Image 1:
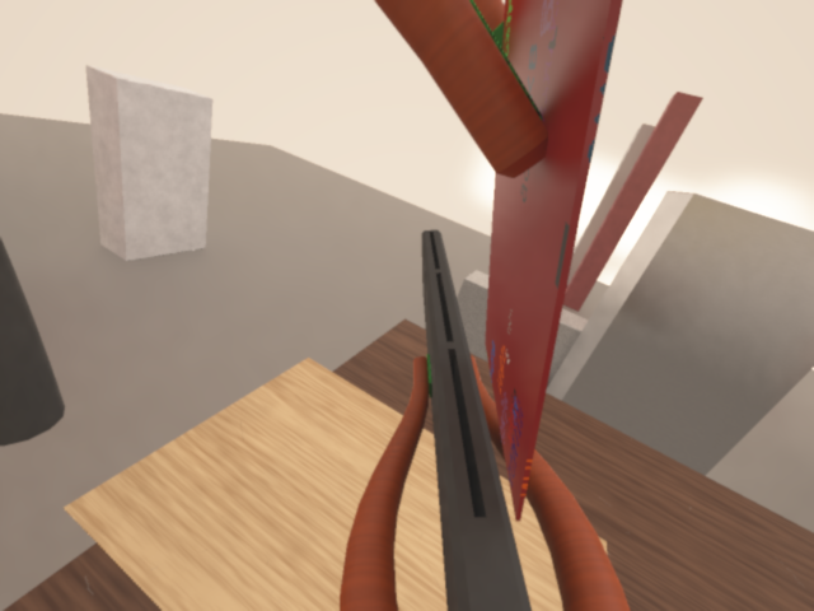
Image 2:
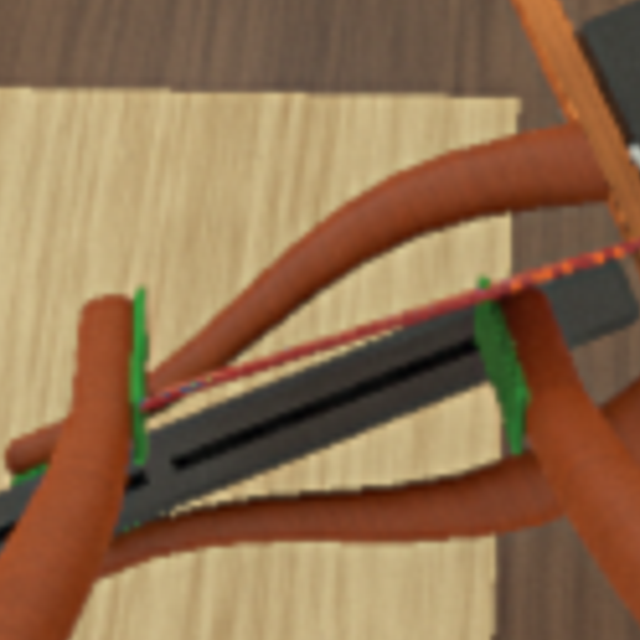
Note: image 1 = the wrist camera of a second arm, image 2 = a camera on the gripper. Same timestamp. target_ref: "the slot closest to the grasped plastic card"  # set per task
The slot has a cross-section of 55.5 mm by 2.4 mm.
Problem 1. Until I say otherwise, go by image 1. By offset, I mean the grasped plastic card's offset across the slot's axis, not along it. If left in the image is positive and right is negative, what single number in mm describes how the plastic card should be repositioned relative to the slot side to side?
+9.1 mm

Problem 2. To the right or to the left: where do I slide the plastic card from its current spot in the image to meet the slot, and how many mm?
To the left, 9.1 mm

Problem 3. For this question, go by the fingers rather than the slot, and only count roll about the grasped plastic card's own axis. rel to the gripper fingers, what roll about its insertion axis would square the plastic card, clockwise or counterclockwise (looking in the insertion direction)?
clockwise

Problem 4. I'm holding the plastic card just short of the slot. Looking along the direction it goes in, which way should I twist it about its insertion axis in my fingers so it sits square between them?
Clockwise

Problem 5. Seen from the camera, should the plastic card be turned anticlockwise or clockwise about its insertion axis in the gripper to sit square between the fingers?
Clockwise

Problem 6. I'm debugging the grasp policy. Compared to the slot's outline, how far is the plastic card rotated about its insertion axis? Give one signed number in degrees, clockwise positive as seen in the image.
4°

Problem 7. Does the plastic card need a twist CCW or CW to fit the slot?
It needs a 4° twist CCW.

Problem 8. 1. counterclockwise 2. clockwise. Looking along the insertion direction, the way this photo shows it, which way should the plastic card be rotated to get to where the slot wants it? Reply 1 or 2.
1

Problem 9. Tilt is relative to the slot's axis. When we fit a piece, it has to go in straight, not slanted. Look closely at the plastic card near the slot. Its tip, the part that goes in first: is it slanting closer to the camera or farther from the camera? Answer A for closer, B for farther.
B
